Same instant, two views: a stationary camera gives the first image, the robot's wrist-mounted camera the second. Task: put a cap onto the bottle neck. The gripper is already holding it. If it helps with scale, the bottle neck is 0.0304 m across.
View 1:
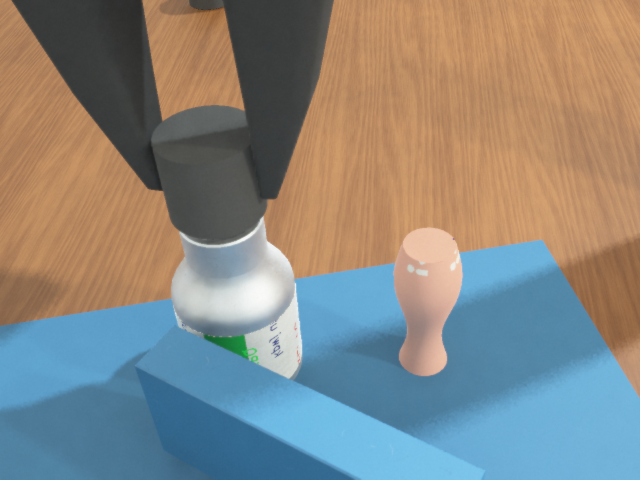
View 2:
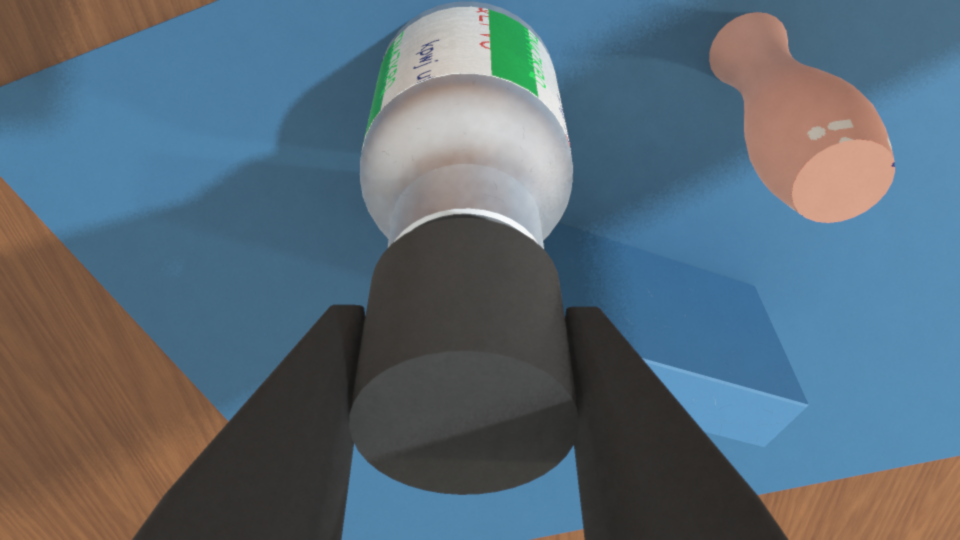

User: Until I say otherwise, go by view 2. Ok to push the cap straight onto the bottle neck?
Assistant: Yes. It's lined up and straight, so push it straight on.
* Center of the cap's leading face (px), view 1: [218, 207]
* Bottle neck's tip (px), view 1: [220, 217]
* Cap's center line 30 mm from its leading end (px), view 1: [205, 135]
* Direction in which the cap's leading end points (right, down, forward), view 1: [0.05, 0.75, 0.66]
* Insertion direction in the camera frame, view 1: [0.05, 0.75, 0.66]
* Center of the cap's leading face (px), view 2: [465, 293]
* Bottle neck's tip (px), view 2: [465, 276]
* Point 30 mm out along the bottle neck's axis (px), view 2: [464, 401]
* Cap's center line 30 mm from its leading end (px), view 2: [464, 425]
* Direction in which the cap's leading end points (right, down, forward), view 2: [-0.01, -0.64, 0.76]
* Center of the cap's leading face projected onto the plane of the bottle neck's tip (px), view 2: [465, 276]
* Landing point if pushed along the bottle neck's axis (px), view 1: [220, 217]
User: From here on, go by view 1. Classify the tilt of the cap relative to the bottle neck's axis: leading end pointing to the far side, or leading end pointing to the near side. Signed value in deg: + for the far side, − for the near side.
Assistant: 0
